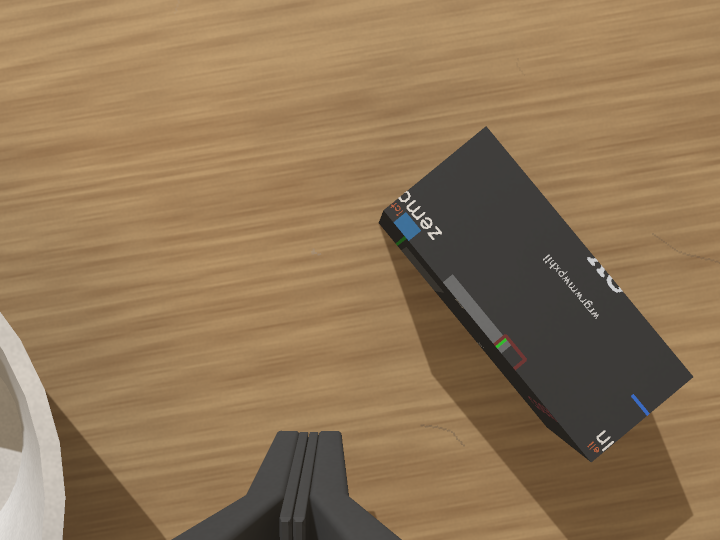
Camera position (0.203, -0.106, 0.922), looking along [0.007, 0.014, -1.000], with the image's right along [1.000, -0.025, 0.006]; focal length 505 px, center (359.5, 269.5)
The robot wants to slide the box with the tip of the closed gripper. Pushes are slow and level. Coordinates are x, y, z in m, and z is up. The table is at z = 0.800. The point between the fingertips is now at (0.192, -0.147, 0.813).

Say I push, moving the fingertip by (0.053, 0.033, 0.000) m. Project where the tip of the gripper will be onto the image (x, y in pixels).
(548, 311)

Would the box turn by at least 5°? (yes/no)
yes
